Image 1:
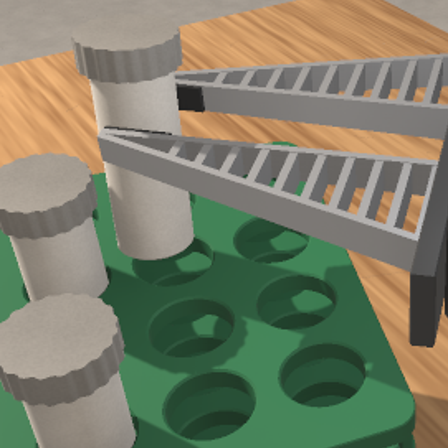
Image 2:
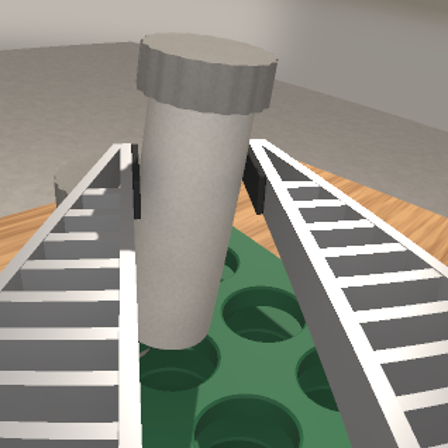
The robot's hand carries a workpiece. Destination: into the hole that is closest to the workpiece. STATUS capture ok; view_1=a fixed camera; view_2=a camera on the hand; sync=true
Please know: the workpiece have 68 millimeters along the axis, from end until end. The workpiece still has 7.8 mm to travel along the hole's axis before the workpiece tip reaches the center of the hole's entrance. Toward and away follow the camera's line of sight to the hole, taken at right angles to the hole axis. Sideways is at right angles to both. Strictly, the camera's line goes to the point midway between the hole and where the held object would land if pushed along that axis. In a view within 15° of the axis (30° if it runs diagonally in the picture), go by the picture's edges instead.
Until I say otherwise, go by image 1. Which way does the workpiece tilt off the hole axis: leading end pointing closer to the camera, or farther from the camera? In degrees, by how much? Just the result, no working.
7.2° closer
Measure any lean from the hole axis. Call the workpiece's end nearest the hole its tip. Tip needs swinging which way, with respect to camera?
Away from the camera.
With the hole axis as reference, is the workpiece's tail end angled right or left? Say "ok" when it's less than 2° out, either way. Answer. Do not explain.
right
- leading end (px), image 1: (156, 241)
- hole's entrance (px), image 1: (173, 258)
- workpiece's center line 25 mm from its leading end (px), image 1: (146, 170)
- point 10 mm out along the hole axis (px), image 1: (169, 234)
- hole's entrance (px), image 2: (171, 355)
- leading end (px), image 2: (164, 323)
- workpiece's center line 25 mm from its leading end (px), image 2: (180, 237)
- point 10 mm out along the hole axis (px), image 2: (172, 326)
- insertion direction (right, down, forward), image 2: [0.03, 0.91, 0.41]
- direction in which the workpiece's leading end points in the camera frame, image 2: [-0.10, 0.91, 0.39]
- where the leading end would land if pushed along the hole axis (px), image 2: (164, 346)
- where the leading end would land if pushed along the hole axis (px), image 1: (160, 260)
